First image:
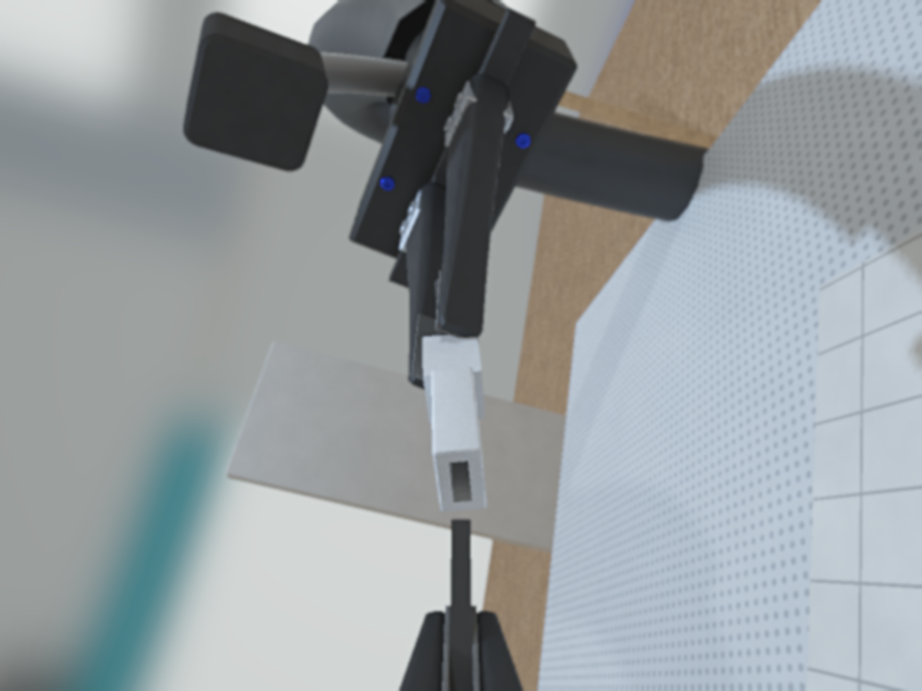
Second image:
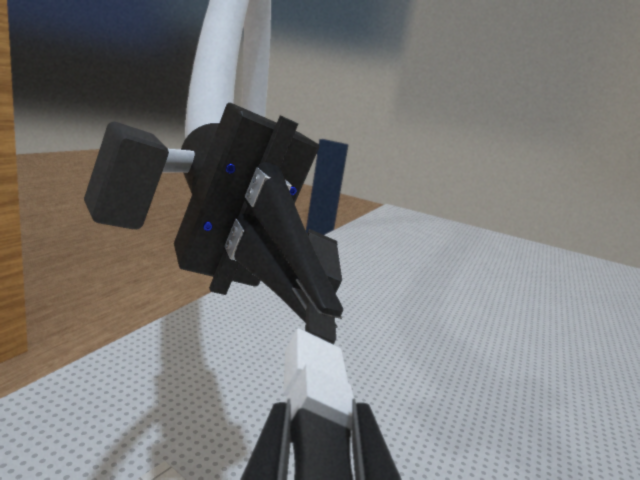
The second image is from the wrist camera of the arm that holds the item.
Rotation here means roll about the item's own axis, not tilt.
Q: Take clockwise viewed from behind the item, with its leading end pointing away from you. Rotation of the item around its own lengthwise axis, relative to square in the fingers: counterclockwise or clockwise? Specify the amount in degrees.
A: Clockwise, 28°
